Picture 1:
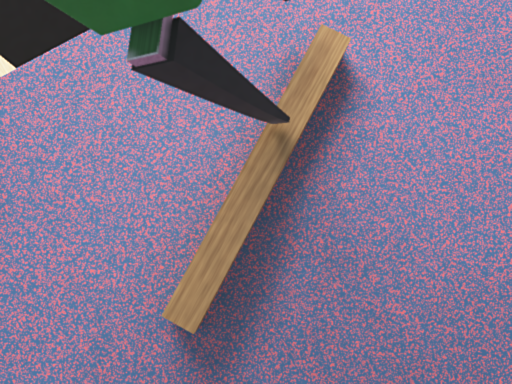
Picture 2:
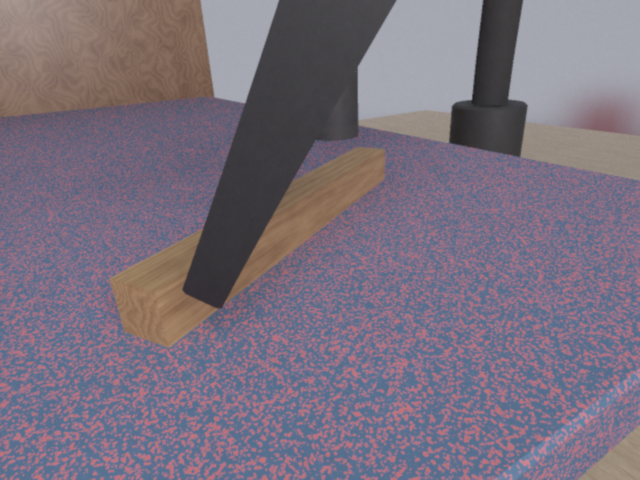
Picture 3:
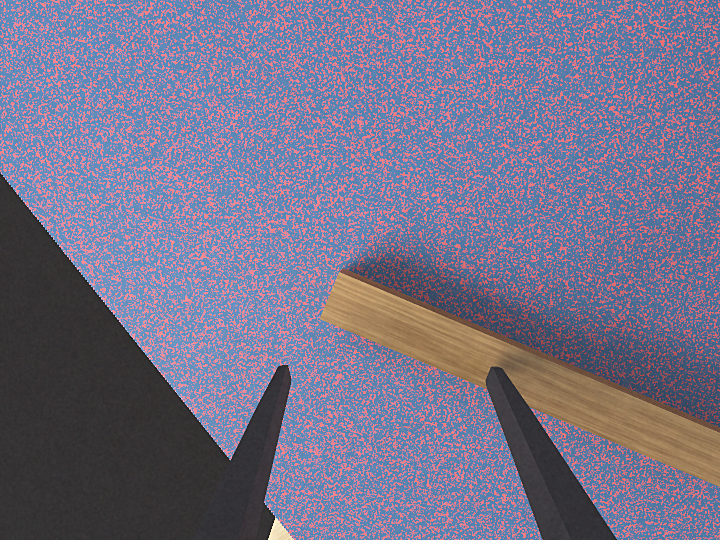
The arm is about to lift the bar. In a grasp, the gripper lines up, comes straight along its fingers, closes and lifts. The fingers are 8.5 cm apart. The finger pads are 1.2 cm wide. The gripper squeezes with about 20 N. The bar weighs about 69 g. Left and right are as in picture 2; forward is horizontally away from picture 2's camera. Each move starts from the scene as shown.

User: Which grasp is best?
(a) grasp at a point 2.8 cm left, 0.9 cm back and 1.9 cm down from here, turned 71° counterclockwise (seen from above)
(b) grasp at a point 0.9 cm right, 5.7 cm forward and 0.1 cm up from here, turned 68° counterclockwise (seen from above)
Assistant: (a)
